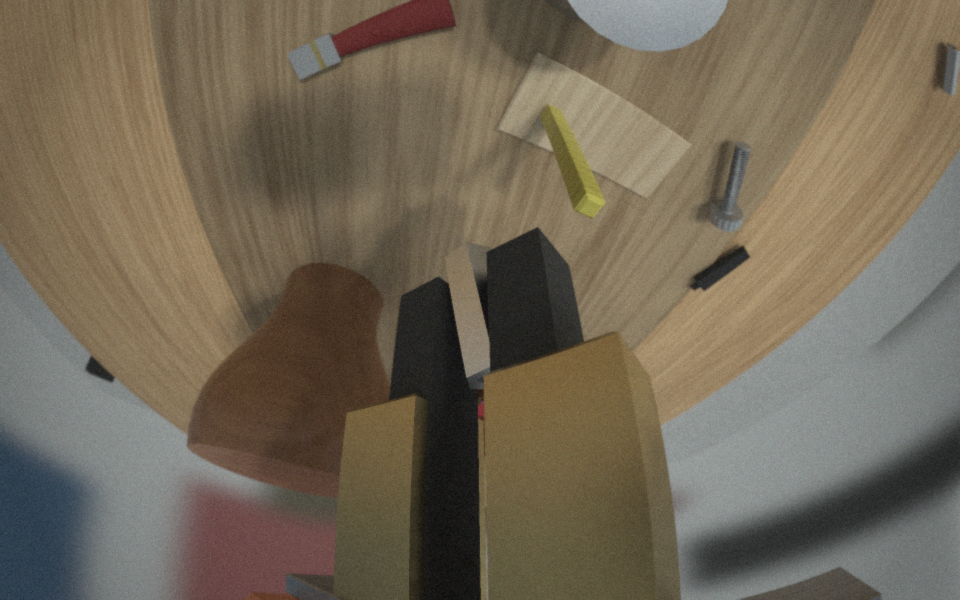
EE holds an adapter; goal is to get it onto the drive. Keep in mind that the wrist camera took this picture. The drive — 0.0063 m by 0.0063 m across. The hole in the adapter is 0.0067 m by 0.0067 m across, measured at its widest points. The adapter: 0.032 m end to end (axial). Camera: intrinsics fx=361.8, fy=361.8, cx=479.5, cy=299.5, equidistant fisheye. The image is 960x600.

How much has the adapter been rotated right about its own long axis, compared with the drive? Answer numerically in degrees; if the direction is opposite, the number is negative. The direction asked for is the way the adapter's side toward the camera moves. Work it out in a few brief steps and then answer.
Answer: Across its leading end, its midline runs from [450, 272] to [490, 247]
Matched to the drive, that would run from [460, 276] to [479, 242]
So it's rolled about 31° right
Answer: +31

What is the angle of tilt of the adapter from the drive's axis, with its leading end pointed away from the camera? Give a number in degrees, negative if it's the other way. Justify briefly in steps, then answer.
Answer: If it were straight, the adapter would be seen about 45° from end-on
It's seen about 50° from end-on
Its rear end leans 50 - 45 = 5° away from the camera, so its leading end points toward the camera
Answer: -5

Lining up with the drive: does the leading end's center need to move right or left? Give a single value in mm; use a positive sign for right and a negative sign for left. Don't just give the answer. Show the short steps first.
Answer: Leading end at [469, 260], drive at [590, 208]
Gap along the axis ≈ 7.6 mm
Pushed straight on, it lands at [469, 239]
Its miss has a component of 125.4 px left
Scale that way ≈ 3.89 px/mm
Offset = 125.4 / 3.89 = 32.2 mm
Answer: +32.2

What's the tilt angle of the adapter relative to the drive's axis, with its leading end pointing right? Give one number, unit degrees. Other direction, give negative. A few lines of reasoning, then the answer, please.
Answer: Leading end at [469, 260]
20 mm back along its center line: [485, 328]
If it were straight, that would be at [469, 326]
The difference has a component of 14.5 px right
At about 4.52 px/mm, that's 14.5 / 4.52 = 3.2 mm
Its rear end leans asin(3.2 / 20) = 9° that way, so its leading end points left
Answer: -9

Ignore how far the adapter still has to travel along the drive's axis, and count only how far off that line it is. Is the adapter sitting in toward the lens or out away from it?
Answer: out

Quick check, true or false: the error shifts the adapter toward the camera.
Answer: False

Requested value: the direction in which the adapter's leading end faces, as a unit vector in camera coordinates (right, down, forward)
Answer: [-0.19, -0.81, 0.56]
